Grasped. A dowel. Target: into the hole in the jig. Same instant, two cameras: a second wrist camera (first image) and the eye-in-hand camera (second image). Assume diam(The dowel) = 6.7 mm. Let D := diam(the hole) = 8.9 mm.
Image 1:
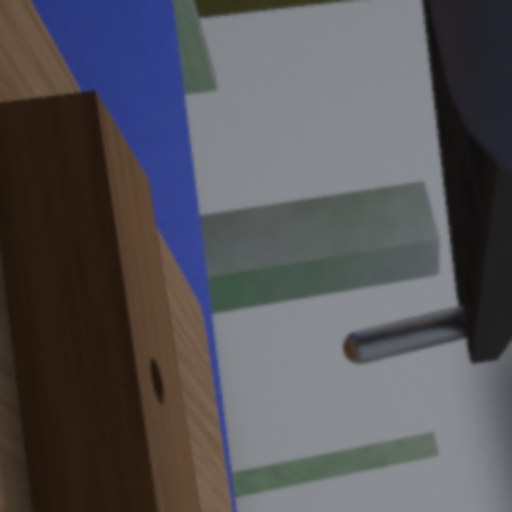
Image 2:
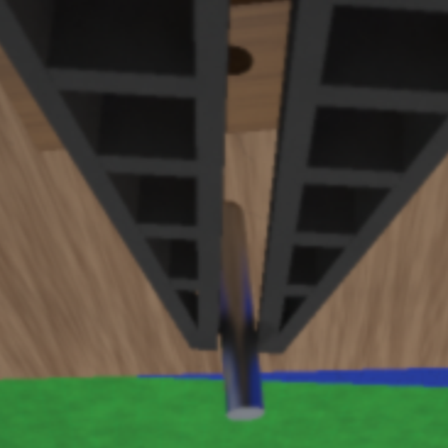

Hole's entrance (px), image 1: (157, 381)
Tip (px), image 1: (343, 351)
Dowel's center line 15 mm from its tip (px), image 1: (419, 332)
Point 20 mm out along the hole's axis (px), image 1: (266, 361)
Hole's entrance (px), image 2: (231, 61)
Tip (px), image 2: (226, 203)
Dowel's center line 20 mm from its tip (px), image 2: (234, 297)
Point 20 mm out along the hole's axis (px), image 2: (231, 141)
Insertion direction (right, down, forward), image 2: [-0.01, -0.92, 0.39]
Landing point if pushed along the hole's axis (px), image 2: (226, 60)
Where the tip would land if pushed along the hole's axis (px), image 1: (157, 385)

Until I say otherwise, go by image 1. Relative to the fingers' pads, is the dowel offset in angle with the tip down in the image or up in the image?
Down

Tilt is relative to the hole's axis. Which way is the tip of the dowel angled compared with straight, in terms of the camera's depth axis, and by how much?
Toward the camera, 3.8°

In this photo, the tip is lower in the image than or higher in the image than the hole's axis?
Lower

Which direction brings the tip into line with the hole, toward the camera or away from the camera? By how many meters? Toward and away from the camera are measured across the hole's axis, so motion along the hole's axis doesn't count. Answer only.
Away, 0.0005 m

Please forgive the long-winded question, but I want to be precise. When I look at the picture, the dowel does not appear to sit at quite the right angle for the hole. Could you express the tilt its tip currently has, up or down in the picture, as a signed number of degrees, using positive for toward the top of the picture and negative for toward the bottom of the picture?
-3.5°

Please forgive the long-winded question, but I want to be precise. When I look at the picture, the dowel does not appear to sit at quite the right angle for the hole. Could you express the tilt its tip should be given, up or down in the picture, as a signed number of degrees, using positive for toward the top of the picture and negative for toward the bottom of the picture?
+3.5°

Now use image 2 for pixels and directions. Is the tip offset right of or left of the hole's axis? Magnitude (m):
Left, 0.0009 m
